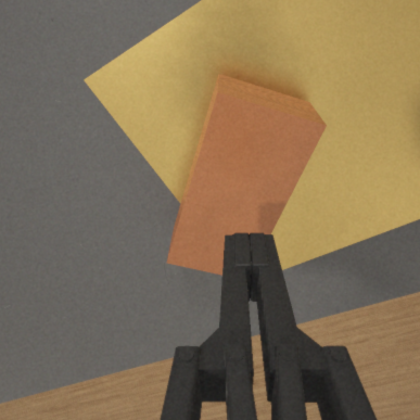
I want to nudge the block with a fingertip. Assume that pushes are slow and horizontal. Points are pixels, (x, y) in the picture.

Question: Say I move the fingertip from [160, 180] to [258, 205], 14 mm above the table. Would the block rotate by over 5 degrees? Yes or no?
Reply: Yes
